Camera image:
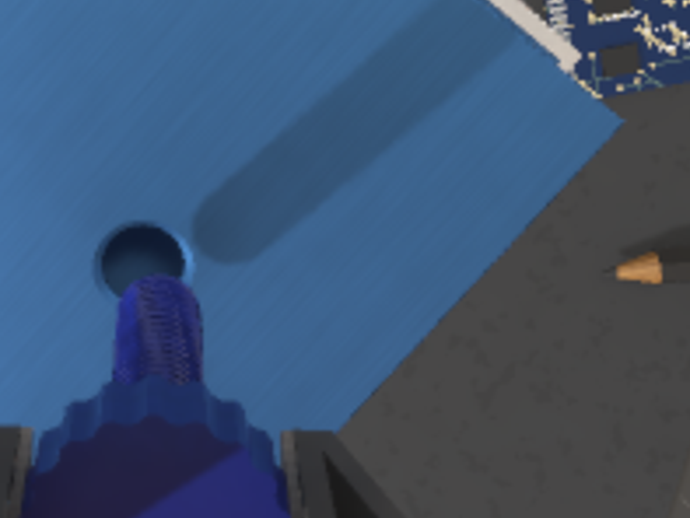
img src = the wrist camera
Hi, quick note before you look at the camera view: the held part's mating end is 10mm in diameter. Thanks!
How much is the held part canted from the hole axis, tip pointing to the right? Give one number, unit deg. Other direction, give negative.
2

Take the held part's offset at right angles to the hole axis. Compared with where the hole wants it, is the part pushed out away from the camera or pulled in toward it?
Pushed out

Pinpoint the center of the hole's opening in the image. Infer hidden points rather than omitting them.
(143, 268)

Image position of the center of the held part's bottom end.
(159, 312)

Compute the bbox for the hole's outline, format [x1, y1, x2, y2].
[101, 228, 185, 307]

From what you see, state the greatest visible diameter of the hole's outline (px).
85

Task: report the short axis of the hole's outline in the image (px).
79

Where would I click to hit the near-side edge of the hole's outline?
(141, 227)

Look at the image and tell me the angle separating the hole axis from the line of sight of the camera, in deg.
23

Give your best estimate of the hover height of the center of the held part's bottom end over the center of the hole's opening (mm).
6.5

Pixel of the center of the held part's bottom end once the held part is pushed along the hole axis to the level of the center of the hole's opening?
(158, 289)
